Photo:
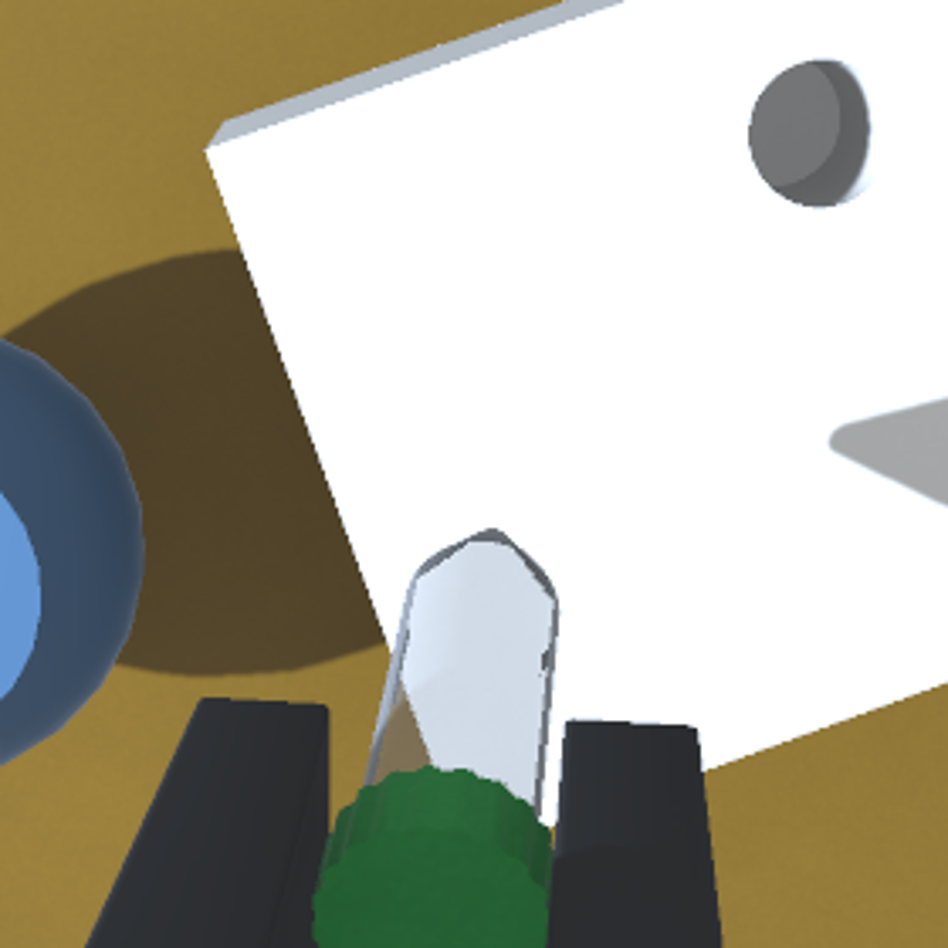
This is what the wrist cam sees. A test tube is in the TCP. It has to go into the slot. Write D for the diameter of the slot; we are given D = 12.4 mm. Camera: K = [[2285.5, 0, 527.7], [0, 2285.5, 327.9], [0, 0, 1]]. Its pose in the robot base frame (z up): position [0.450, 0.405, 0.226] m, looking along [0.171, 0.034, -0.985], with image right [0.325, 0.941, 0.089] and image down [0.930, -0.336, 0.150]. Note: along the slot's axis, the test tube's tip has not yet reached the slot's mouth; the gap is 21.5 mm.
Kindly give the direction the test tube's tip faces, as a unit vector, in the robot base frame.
[-0.18, 0.22, -0.96]

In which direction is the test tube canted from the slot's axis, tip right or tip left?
Right

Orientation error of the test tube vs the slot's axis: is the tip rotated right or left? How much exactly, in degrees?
Right, 8 degrees

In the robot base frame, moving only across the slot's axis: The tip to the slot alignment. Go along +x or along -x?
-x

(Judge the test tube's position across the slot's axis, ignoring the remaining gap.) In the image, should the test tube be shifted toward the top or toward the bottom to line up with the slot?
Toward the top

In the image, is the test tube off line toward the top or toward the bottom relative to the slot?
Toward the bottom

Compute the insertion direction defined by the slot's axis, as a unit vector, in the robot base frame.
[0.00, 0.00, -1.00]

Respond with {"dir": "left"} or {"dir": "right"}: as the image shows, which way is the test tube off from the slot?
{"dir": "left"}

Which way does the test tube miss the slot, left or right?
left

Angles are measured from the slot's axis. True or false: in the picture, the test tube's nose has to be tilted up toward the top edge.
False

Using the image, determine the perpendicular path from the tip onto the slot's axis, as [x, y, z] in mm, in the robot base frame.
[-18.0, 37.2, 0.0]
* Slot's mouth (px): [821, 133]
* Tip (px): [492, 544]
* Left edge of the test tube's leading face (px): [473, 543]
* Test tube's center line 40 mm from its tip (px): [442, 862]
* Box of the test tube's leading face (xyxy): [473, 528, 510, 560]
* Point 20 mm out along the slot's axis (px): [879, 151]
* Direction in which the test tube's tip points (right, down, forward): [0.06, -0.38, 0.92]
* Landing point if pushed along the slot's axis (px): [473, 482]
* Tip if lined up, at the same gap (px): [884, 153]
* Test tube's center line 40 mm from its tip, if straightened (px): [543, 713]
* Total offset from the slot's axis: 41.3 mm
